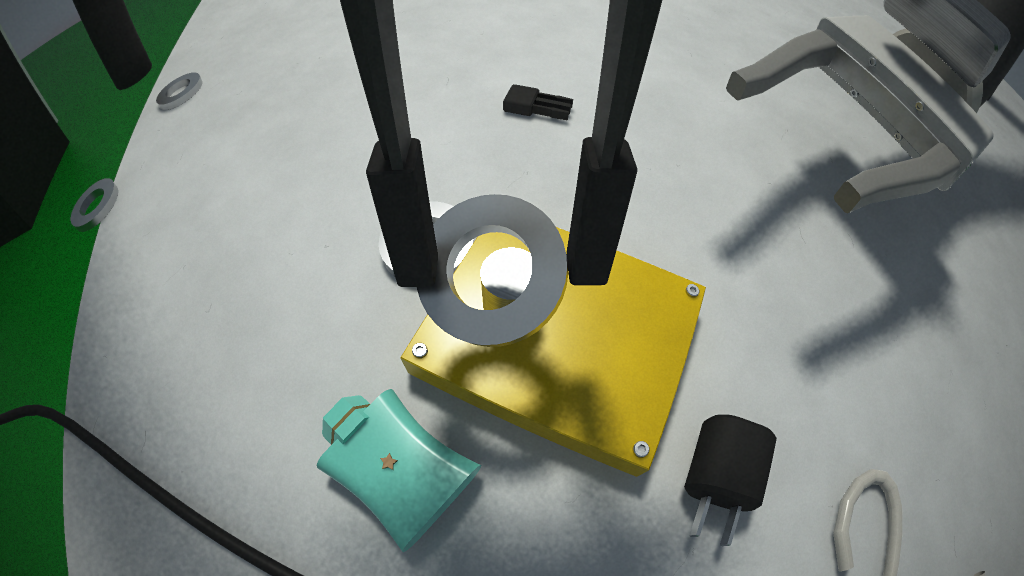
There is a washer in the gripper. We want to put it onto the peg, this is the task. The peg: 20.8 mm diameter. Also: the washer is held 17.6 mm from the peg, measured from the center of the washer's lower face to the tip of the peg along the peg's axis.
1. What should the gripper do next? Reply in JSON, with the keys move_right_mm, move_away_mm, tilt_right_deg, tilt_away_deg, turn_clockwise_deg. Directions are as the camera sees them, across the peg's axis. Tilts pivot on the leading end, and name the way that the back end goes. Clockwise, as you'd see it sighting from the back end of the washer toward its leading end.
{"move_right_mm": 5.6, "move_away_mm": 11.2, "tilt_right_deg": 11, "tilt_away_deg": 19, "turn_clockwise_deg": 0}
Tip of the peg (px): (511, 272)
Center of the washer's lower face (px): (493, 272)
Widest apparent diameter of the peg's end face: 62 px
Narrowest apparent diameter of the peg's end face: 52 px
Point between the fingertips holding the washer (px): (502, 268)
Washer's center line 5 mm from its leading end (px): (489, 267)
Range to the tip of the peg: 15.4 cm
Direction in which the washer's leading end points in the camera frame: [0.17, 0.21, 0.96]
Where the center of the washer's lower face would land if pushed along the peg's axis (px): (494, 302)
